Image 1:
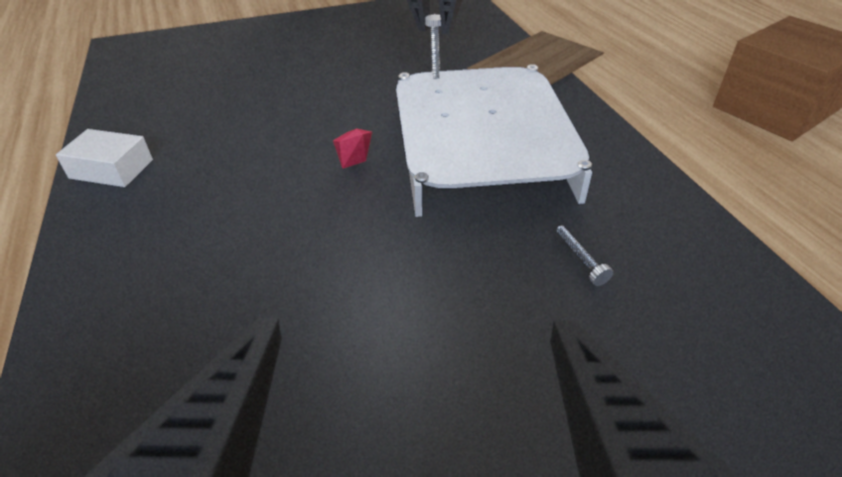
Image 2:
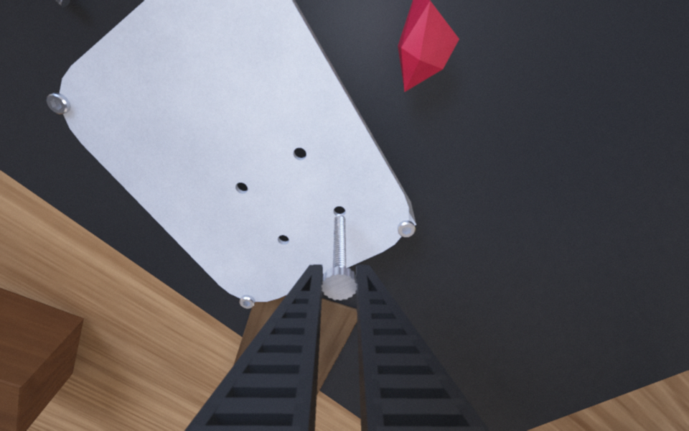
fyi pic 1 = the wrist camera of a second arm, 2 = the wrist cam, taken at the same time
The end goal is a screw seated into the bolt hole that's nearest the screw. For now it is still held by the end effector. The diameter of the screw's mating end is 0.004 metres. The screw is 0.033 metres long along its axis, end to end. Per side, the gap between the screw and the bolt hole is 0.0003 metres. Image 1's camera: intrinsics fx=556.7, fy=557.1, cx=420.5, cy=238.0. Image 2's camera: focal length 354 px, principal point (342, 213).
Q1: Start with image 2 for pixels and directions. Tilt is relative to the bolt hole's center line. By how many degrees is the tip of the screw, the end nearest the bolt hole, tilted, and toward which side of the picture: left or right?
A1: 4° to the left

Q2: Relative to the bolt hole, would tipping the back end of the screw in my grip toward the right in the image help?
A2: No

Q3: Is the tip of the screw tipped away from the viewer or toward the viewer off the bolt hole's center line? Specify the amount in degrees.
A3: Toward, 3 degrees

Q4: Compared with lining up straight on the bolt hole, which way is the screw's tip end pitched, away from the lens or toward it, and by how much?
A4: Toward the lens, 3°

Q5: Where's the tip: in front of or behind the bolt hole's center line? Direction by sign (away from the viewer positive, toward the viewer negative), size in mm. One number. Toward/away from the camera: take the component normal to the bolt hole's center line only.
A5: -2

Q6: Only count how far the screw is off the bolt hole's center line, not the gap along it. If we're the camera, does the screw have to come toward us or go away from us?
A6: away from us
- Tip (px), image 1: (436, 78)
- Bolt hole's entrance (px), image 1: (438, 91)
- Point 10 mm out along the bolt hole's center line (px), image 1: (439, 75)
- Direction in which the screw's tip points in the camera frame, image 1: [0.05, 0.78, 0.63]
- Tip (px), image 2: (339, 218)
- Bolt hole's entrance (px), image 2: (339, 211)
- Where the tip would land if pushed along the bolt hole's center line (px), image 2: (341, 206)
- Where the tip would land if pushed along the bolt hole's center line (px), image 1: (436, 92)

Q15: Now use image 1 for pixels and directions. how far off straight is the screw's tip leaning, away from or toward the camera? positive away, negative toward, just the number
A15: -4°

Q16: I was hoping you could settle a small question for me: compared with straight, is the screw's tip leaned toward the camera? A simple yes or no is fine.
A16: Yes
